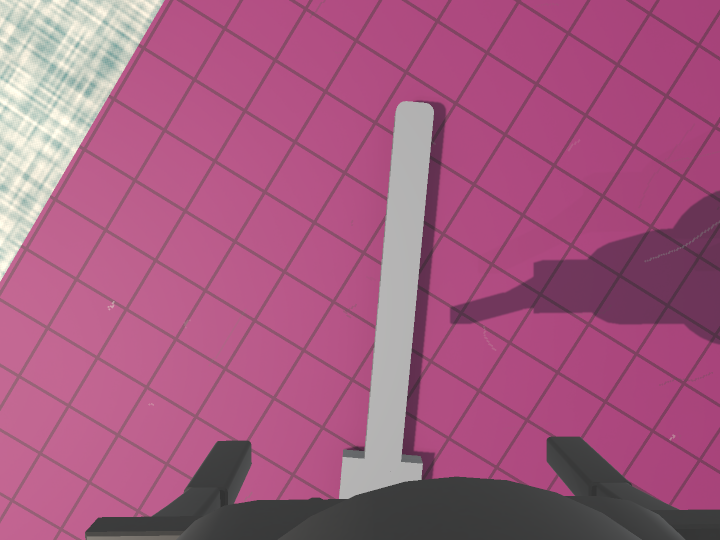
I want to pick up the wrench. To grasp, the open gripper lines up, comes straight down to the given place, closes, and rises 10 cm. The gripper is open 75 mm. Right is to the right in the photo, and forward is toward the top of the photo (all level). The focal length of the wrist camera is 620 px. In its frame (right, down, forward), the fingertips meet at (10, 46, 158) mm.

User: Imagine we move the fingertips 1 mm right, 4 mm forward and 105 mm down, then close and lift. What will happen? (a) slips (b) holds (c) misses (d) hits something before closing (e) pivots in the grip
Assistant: b

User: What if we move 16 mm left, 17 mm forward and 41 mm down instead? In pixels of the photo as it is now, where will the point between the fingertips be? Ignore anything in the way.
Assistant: (341, 353)

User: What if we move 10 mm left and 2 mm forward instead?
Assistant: (357, 443)
